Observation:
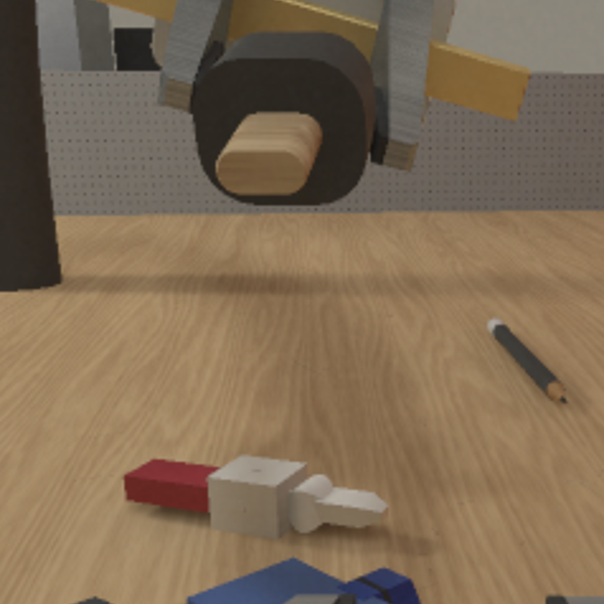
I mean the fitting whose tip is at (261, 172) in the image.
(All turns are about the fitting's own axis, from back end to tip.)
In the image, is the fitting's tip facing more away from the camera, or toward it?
toward

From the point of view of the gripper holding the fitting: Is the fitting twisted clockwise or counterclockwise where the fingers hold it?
clockwise

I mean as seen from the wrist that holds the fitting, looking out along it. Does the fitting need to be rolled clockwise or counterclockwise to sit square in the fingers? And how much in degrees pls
counterclockwise, 17°
